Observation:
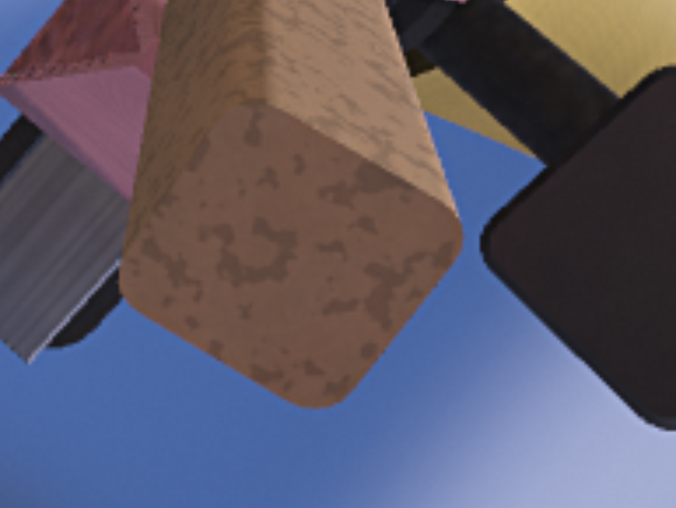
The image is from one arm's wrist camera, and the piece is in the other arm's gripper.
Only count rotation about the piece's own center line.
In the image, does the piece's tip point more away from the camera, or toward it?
toward
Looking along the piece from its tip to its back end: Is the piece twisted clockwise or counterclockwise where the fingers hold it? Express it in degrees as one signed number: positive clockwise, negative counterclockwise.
-8
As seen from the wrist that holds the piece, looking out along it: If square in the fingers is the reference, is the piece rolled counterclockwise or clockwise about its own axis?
clockwise
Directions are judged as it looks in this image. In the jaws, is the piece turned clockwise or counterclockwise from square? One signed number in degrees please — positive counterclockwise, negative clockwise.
8
